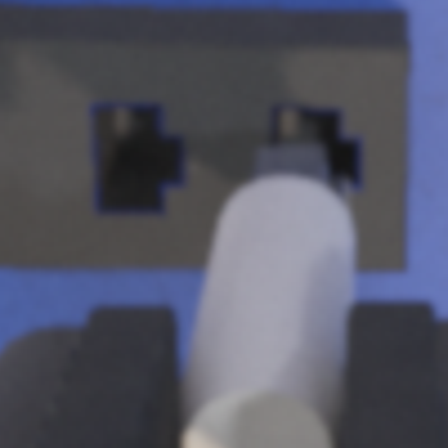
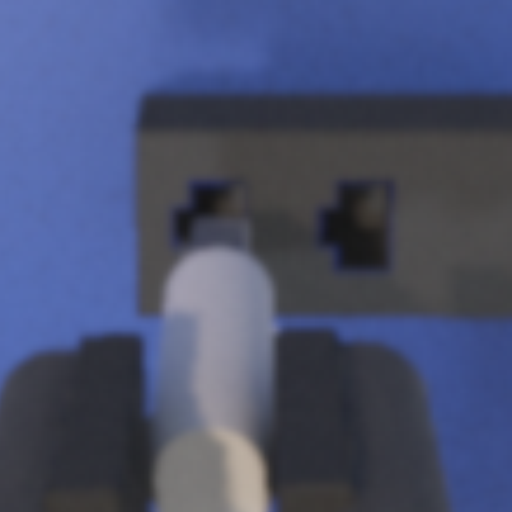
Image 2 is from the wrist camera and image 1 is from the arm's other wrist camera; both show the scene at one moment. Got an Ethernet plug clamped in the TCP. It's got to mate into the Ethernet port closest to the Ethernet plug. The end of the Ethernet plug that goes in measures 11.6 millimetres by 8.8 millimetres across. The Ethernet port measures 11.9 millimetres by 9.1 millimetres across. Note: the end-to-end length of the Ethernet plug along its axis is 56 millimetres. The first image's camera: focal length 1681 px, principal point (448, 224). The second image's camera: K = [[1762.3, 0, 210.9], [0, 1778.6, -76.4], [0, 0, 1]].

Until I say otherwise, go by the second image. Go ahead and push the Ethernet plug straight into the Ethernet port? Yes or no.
No. Shift the Ethernet plug 0.9 mm left. Then push it straight in.
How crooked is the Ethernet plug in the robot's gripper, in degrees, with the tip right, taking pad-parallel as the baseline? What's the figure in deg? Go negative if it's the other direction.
0
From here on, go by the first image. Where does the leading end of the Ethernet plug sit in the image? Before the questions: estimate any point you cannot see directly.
(294, 200)
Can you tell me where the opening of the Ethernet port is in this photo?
(307, 162)
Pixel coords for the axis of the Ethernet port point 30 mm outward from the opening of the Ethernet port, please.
(294, 265)
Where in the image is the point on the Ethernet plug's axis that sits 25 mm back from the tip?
(281, 297)
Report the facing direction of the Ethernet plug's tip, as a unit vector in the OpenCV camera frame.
[-0.04, -0.35, 0.94]
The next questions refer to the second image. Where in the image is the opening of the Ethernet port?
(217, 227)
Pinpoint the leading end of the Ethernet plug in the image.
(222, 262)
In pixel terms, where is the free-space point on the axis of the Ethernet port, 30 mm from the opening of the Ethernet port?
(212, 323)
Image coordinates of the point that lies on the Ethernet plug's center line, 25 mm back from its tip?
(218, 348)
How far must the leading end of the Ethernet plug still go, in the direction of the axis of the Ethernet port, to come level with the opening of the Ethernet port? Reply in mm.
12.0 mm
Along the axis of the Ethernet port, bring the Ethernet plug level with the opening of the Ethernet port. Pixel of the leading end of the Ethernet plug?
(224, 226)
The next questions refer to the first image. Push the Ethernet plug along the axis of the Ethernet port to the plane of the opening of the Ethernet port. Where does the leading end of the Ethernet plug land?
(299, 163)
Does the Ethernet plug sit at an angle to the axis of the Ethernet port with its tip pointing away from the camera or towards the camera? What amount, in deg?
0 deg
